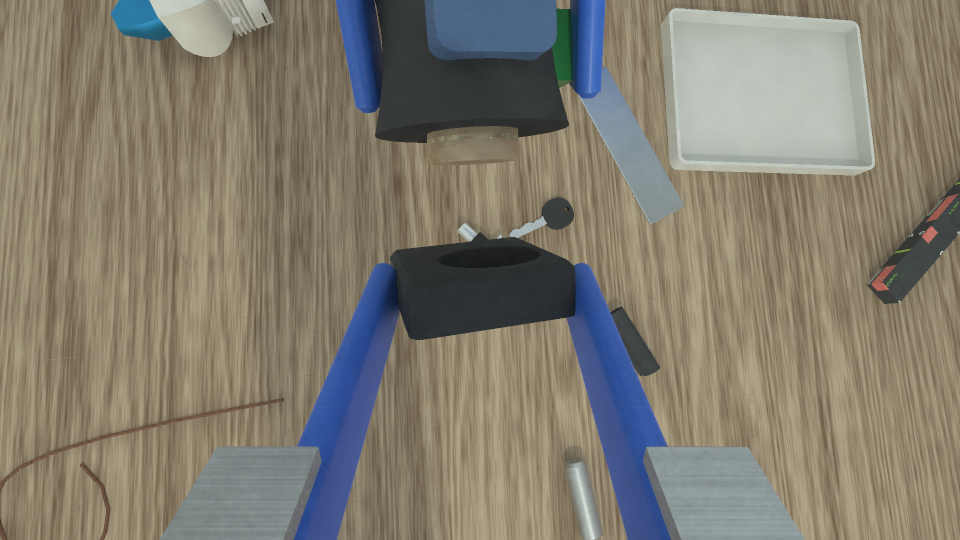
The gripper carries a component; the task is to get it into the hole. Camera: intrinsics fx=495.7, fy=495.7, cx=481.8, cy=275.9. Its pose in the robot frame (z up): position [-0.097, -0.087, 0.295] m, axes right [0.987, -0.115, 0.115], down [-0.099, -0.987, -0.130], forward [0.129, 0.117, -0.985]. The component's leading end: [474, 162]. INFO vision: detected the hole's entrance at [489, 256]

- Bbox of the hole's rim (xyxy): [438, 246, 540, 267]
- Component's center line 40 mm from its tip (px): [465, 22]
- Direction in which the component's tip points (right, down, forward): [0.06, 0.98, 0.17]
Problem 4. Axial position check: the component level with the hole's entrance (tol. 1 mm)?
No
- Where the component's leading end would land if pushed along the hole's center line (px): [480, 253]
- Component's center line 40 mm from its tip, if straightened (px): [464, 19]
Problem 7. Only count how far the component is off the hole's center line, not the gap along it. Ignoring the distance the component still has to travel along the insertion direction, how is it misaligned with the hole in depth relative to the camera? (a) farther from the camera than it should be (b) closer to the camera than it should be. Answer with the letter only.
a
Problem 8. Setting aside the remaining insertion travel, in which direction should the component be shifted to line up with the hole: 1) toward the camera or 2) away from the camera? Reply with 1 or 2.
1
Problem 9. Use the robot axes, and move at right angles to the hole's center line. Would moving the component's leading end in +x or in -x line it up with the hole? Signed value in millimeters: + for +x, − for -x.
2.0
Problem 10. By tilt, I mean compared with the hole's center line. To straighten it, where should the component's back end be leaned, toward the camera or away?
It should be leaned toward the camera.
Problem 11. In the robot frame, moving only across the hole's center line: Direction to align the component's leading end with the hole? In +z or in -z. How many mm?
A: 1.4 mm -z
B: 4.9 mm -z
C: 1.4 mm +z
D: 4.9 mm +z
D
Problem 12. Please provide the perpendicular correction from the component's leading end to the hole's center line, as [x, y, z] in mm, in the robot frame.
[2.0, -1.9, 4.9]
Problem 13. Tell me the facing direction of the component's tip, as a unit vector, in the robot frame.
[-0.02, -0.96, -0.29]
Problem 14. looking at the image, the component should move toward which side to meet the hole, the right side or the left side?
the right side
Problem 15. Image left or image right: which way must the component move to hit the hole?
Image right
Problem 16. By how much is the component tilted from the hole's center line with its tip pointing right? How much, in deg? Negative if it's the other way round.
0
